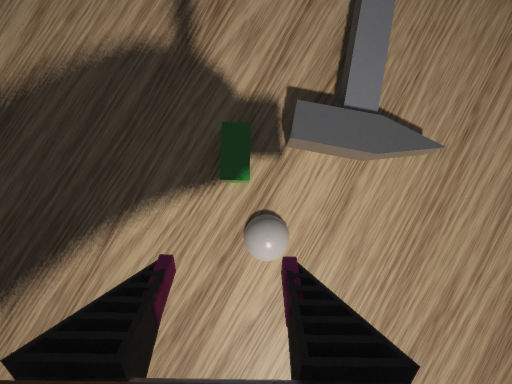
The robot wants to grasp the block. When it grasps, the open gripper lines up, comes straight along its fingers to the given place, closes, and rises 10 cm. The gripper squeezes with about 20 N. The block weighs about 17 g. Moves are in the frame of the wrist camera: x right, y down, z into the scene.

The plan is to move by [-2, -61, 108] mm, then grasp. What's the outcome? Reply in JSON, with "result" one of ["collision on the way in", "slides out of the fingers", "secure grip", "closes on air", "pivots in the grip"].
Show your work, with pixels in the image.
Open fingertips: [210, 151] and [266, 152]
Their height above the table: 10 mm
Way in: clear.
The fingers overlap it by 15 mm from their tips.
Width at the pads: 21 mm
Once gripped, the pads press on it head-on.
Weight: about 17 g
Center of mass: [236, 153]
The pads can hold that.
Answer: {"result": "secure grip"}

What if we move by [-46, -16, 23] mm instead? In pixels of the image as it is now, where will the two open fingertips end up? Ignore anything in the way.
[94, 219] and [184, 221]

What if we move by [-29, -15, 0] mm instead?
[104, 227] and [211, 229]

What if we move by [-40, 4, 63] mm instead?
[139, 245] and [209, 246]
